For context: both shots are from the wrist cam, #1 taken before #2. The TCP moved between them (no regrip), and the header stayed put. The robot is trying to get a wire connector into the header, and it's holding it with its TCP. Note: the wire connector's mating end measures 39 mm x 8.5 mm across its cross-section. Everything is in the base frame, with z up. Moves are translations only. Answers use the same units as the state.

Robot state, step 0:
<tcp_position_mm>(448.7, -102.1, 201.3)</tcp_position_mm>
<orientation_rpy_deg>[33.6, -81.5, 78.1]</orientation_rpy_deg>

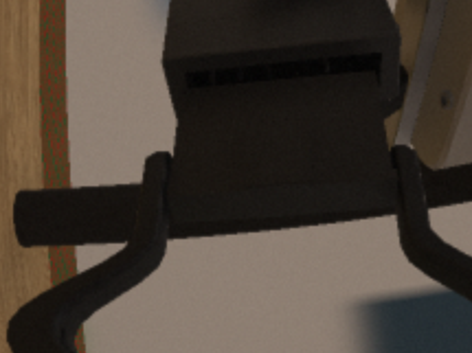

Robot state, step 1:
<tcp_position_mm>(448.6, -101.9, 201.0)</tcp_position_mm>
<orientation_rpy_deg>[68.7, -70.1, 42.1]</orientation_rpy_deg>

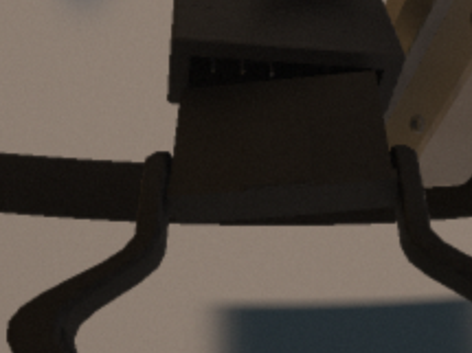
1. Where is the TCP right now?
(448.6, -101.9, 201.0)
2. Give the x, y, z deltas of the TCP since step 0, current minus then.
(-0.1, 0.2, -0.3)
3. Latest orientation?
[68.7, -70.1, 42.1]
